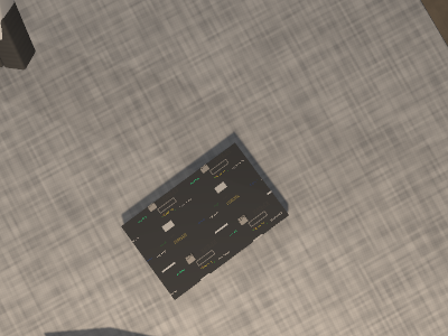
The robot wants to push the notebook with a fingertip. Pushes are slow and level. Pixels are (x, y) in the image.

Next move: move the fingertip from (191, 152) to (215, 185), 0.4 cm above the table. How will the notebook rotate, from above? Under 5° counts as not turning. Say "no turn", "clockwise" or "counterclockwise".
clockwise
